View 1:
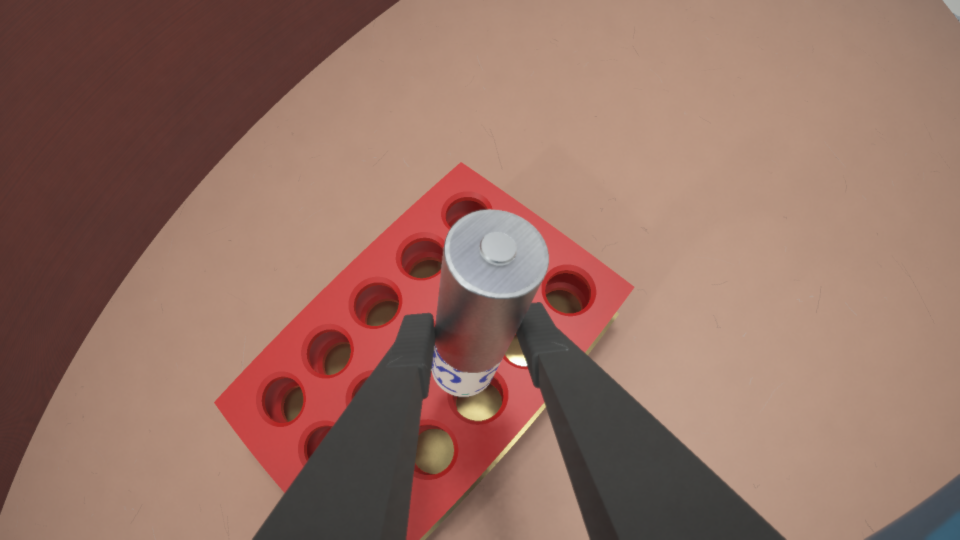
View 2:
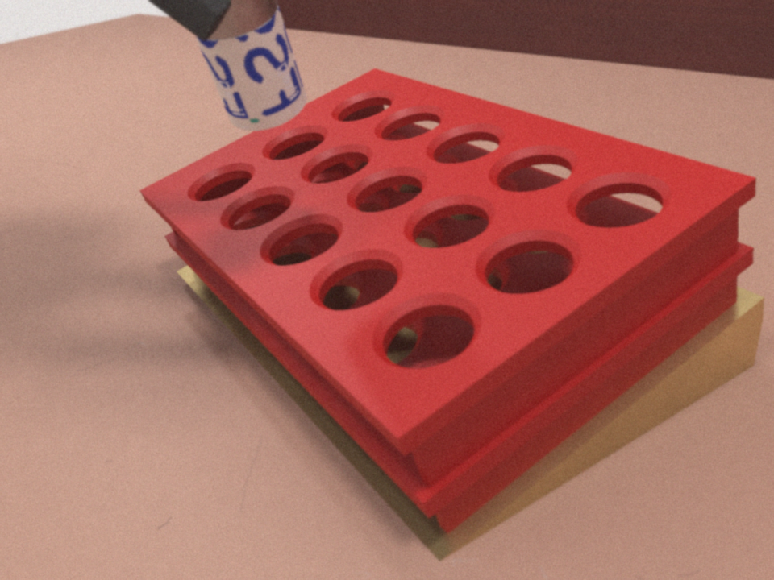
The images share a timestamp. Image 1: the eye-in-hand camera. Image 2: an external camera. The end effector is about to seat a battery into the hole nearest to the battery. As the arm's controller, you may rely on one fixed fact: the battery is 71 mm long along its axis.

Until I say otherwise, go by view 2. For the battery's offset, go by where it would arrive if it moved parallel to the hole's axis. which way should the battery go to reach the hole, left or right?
left
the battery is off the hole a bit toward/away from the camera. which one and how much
away, 1.9 mm
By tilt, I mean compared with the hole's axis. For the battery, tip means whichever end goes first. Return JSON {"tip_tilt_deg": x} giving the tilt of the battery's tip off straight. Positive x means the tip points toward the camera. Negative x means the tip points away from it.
{"tip_tilt_deg": -11}
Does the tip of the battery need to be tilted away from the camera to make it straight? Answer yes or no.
no
